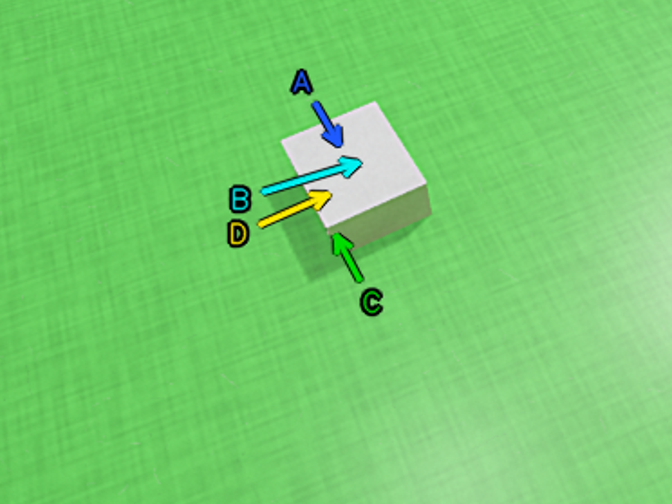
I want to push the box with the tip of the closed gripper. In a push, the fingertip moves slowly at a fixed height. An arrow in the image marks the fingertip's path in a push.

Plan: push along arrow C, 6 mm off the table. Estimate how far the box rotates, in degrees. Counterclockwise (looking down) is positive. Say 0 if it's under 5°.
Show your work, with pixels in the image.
The push goes from [359, 279] to [336, 236].
In the image, it goes mostly up.
The center of mass is at [357, 178]. Projected to the push's height, it's at [360, 186].
The push's line passes left of the center of mass.
Pushing up, left of the center of mass, turns it clockwise.
Answer: -10
